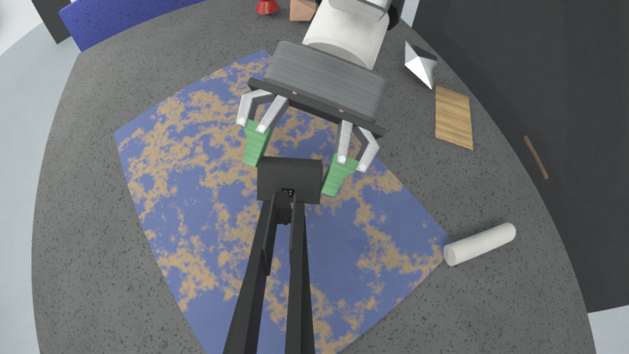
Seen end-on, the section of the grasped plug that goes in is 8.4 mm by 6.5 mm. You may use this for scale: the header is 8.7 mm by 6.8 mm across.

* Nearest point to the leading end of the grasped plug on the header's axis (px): (287,197)
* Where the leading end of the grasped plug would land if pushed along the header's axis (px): (282,190)
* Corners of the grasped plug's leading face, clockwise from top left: (274,191), (287,190), (288,199), (275,200)
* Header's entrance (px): (287,193)
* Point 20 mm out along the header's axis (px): (285,205)
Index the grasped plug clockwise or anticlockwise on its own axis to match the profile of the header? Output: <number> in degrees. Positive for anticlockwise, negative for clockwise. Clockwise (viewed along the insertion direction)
-4
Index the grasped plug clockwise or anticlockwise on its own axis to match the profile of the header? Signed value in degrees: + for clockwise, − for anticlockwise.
4
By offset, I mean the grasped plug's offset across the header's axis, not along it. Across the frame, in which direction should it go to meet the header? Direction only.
right
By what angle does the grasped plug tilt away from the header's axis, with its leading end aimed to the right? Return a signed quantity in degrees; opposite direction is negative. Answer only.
-9
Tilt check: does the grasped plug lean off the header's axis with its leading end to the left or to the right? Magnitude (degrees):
Left, 9°
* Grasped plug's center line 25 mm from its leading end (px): (284,214)
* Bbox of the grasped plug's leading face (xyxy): [274, 190, 288, 200]
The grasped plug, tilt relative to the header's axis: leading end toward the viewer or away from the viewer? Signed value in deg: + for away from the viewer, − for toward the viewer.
-1
